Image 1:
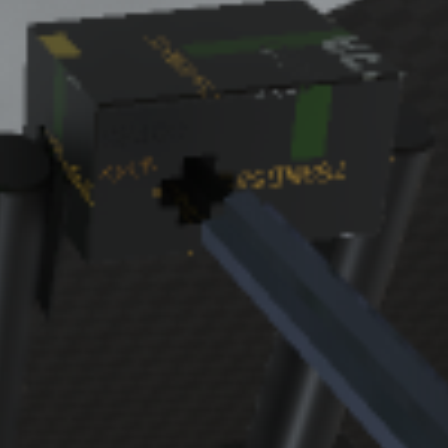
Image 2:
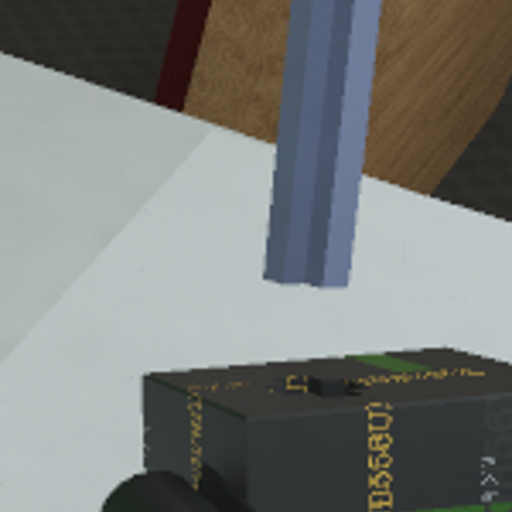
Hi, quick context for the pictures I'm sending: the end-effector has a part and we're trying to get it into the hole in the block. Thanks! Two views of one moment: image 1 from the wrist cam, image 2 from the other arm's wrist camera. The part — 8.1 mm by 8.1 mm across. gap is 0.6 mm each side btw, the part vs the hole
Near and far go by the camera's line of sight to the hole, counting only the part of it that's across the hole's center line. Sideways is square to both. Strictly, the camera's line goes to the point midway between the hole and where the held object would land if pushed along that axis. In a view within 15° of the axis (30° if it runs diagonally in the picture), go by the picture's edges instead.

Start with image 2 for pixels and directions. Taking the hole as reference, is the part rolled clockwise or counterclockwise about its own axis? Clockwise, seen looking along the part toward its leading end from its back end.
Counterclockwise

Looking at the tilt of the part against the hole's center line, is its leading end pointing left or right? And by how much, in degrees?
Left, 6°

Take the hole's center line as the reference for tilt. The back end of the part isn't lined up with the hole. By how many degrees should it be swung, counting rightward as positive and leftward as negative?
-6°

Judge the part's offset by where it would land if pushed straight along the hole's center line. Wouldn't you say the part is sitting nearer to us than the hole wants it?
No

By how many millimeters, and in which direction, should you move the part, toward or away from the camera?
1.1 mm toward the camera

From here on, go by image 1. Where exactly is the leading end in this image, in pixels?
[236, 223]

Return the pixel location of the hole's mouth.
[196, 190]

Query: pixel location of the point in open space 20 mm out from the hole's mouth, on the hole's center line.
[268, 270]

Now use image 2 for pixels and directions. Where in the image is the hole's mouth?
[316, 386]

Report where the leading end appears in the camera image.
[305, 280]

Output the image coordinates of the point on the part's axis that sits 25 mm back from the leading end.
[331, 44]

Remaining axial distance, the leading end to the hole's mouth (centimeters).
1.13 cm

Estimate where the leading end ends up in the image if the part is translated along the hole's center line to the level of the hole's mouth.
[307, 384]

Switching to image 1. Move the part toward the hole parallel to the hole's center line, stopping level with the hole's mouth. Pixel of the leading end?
[197, 180]

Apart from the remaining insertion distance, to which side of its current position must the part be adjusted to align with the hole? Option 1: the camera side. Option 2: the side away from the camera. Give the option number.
2
